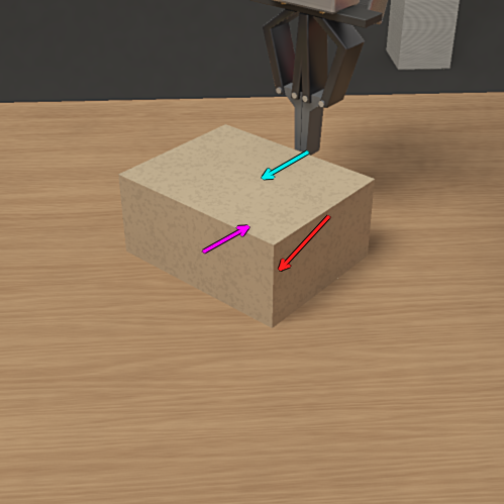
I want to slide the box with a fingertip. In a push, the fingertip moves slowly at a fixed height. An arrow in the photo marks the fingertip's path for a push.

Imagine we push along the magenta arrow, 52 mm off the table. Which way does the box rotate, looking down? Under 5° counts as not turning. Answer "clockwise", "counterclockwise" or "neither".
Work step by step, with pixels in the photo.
The push goes from (204, 251) to (247, 227).
In the photo, it goes mostly right.
The center of mass is at (246, 216). Projected to the push's height, it's at (246, 194).
The push's line passes below the center of mass.
Pushing right, below the center of mass, turns it counterclockwise.
Answer: counterclockwise
